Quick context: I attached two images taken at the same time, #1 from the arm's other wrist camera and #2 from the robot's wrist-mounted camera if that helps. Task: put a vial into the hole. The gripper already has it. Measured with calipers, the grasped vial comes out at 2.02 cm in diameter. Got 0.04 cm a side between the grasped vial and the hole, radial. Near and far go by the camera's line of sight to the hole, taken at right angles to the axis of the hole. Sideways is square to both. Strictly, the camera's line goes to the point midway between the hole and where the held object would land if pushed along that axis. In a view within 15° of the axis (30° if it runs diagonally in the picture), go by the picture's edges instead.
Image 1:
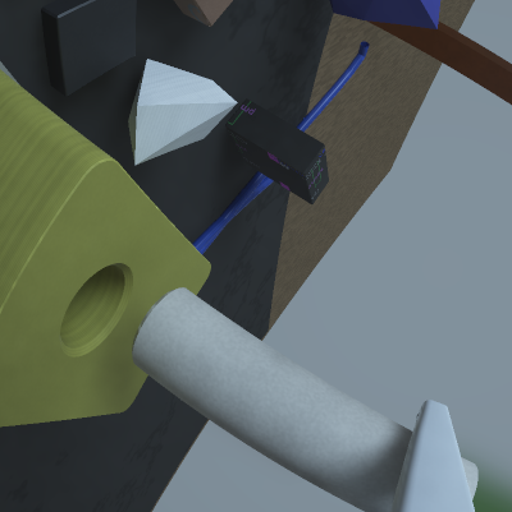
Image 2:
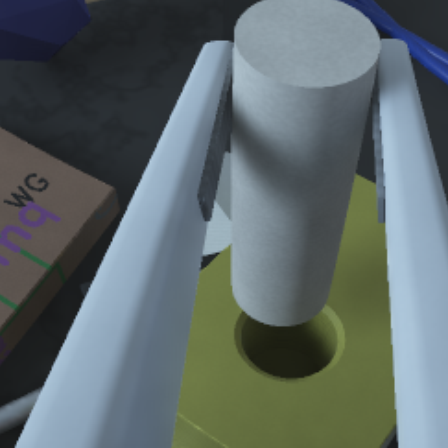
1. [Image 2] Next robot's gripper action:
Move the vial 0.0032 m right and 0.0059 m towards the camera. Then push it straight in.
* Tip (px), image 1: (158, 324)
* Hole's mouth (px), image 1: (97, 311)
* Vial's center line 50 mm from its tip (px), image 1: (355, 453)
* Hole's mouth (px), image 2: (289, 335)
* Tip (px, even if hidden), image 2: (280, 287)
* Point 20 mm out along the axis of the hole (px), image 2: (295, 297)
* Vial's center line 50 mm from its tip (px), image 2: (295, 145)
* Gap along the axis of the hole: 0.0128 m
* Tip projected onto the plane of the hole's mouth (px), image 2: (277, 312)
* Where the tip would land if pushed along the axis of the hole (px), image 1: (117, 292)
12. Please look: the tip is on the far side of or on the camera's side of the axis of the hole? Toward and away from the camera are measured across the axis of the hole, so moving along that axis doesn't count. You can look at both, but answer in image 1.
Far side
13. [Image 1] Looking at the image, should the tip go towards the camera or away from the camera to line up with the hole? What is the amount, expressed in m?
Towards, 0.0027 m
